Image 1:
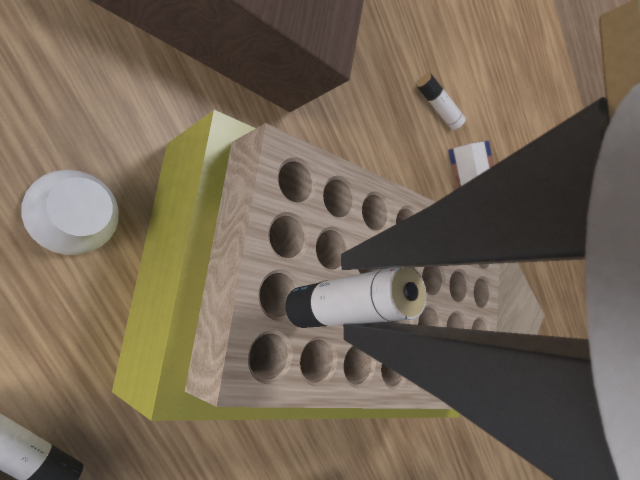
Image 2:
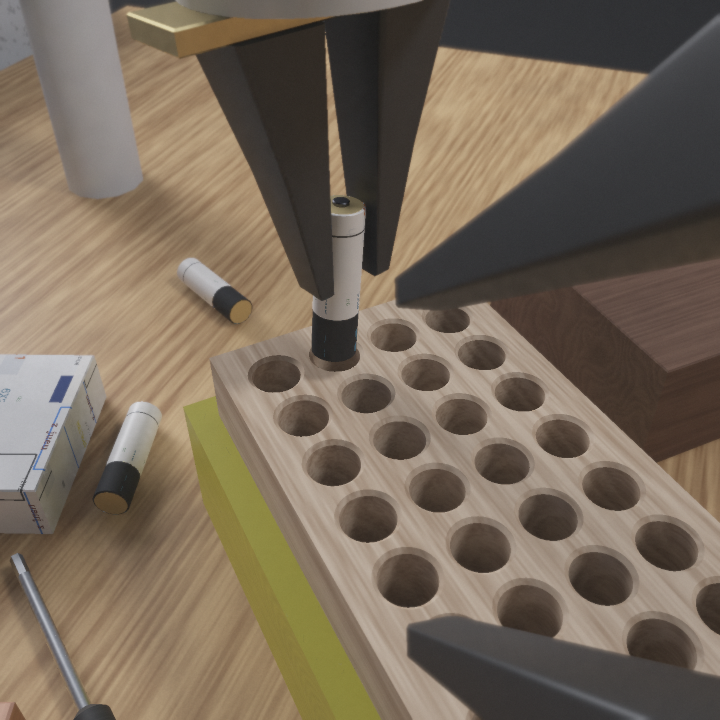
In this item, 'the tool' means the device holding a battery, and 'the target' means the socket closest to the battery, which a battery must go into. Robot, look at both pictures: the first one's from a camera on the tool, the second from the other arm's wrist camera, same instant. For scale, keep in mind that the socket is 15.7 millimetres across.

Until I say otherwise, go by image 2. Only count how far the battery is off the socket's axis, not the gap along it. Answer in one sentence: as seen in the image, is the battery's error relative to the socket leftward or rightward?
Its error is leftward.
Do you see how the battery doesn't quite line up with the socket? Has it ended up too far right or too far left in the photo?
It's ended up too far left.
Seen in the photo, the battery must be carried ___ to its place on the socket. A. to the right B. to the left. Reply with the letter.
A
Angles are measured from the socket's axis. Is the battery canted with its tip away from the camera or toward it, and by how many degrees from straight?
Tip toward the camera, 6°
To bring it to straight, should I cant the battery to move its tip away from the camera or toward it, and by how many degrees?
Tip away from the camera, 6°
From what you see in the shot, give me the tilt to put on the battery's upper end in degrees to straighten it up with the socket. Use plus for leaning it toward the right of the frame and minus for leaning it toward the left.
-4°
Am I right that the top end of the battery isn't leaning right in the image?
No
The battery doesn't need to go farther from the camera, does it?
Yes, it does.
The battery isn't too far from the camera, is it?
No, it isn't.
